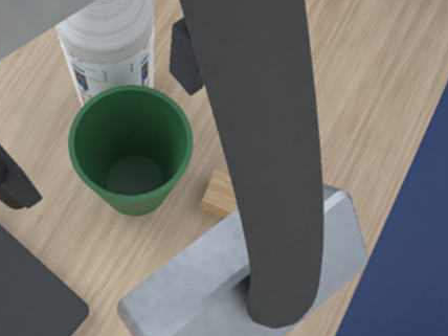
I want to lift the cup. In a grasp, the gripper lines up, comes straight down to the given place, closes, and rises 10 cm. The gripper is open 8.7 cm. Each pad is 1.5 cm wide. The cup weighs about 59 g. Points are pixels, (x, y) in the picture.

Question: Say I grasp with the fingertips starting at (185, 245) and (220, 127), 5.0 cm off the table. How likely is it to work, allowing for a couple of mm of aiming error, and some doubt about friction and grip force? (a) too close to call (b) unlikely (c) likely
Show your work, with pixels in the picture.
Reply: Way in: clear.
Between the pads: nothing. They close 0.5 cm to the side of it.
Answer: b
